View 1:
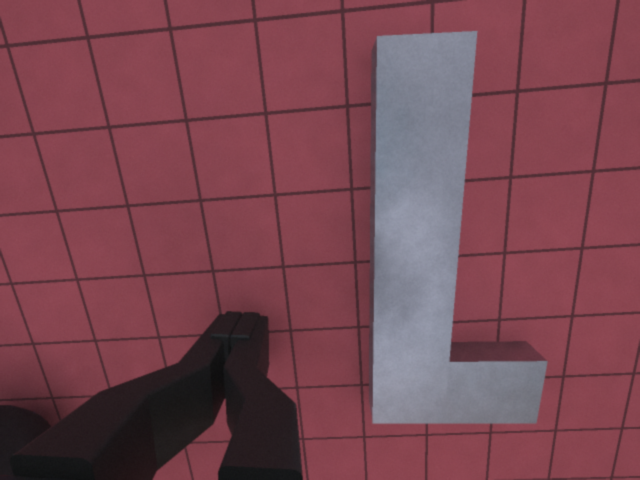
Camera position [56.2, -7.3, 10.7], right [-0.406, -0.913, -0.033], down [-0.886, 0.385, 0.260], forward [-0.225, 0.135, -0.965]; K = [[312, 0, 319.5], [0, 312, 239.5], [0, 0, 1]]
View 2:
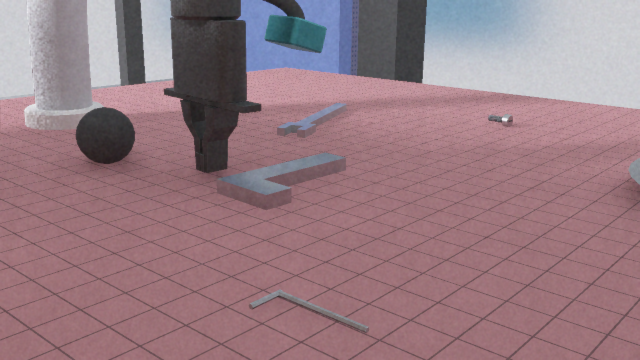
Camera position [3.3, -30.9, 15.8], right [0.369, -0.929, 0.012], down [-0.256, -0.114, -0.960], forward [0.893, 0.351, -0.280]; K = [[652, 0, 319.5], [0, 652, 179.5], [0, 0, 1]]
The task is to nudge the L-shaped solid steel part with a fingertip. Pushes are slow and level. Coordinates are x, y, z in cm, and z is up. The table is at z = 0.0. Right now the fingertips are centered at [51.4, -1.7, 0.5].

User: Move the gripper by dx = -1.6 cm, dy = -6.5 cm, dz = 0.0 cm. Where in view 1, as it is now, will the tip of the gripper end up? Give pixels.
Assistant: [425, 314]

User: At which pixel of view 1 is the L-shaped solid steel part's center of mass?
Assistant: [428, 283]

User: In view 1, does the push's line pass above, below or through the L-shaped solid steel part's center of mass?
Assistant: Below it

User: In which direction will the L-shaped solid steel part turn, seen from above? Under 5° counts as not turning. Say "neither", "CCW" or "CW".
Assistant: CCW

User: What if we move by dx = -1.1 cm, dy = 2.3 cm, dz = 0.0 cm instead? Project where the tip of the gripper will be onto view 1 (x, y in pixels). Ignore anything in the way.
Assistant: [204, 383]
